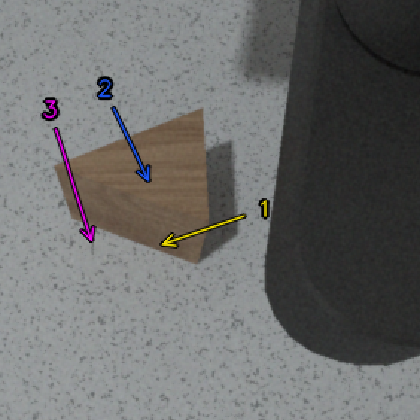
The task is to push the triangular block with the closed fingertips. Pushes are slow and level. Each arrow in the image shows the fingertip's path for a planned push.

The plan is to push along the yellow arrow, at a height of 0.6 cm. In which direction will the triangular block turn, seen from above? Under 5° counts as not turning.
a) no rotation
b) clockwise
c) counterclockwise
b

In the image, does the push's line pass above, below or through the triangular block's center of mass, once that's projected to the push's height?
Below it

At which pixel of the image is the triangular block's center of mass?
(154, 193)

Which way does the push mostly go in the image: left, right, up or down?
left

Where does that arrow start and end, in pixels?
From (244, 216) to (163, 244)
